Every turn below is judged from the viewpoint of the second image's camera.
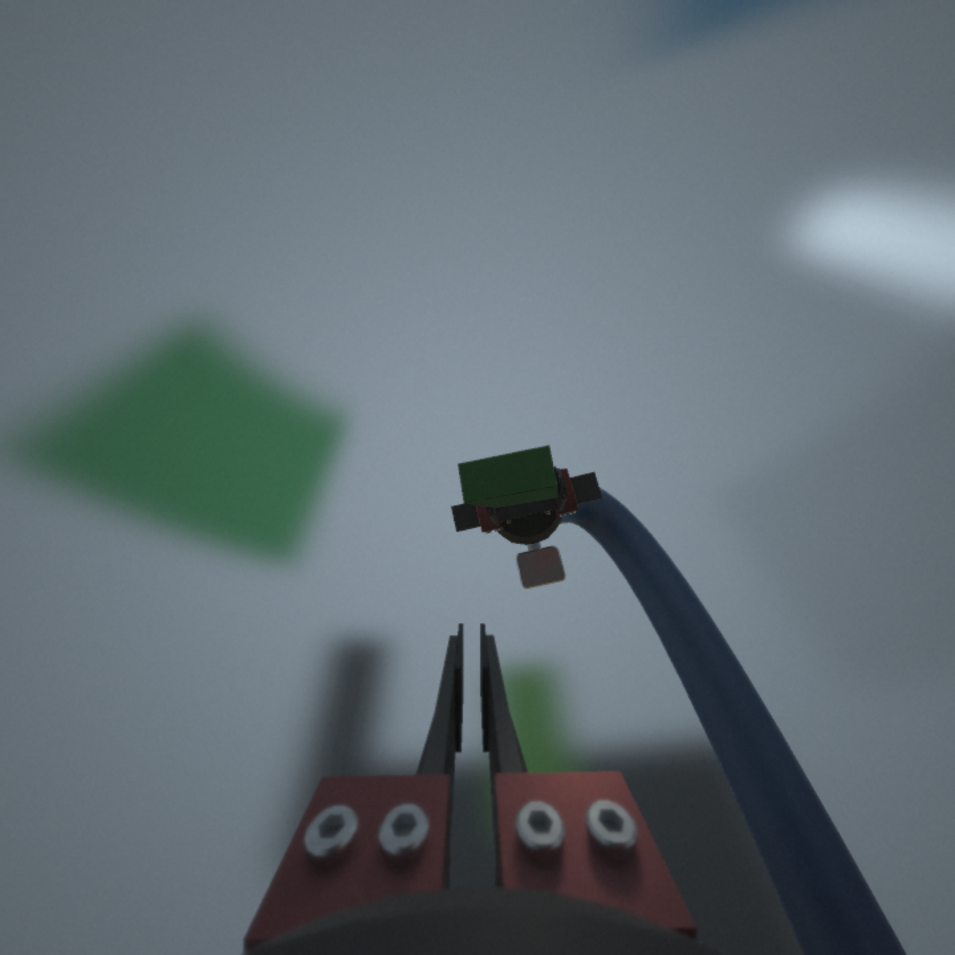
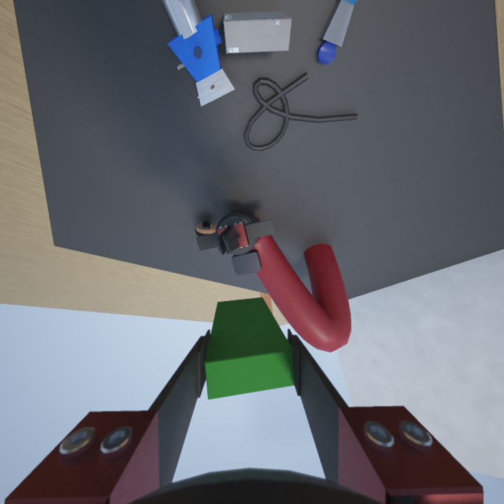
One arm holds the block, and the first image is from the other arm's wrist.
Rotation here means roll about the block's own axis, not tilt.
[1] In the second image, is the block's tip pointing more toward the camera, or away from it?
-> Away
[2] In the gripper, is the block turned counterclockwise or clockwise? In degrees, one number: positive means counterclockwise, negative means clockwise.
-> 4
